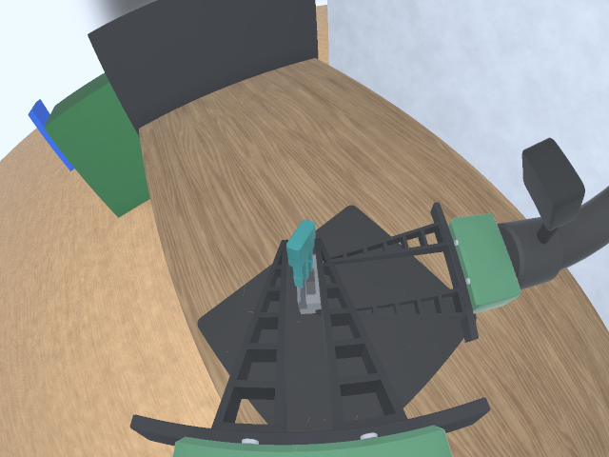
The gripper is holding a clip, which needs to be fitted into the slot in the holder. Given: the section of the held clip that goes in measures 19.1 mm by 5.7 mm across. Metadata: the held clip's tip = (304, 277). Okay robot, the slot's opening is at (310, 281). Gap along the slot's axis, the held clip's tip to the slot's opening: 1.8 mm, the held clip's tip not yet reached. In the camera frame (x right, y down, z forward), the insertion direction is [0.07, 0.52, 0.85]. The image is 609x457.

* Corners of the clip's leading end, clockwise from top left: (305, 267), (312, 269), (302, 288), (294, 285)
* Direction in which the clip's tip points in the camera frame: [0.03, 0.66, 0.75]
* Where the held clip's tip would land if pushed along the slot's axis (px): (304, 278)

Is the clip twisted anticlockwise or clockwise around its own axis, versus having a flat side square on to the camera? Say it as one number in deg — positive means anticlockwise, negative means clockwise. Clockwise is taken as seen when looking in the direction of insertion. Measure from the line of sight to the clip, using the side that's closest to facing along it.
-29

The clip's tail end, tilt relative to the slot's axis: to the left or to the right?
Right

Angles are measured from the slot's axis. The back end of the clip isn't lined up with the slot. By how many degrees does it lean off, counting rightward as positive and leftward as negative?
+4°

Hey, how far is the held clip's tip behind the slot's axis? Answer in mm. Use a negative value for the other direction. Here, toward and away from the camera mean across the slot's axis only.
2.8

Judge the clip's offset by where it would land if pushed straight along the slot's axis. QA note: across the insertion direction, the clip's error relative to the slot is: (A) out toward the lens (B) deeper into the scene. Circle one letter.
B

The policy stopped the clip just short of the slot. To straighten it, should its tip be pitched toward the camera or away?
Its tip should be pitched away from the camera.

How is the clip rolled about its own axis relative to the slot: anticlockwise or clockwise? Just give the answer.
Clockwise

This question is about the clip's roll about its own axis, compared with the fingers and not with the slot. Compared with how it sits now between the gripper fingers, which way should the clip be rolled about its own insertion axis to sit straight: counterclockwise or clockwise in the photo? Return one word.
counterclockwise

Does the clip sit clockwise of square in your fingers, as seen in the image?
Yes
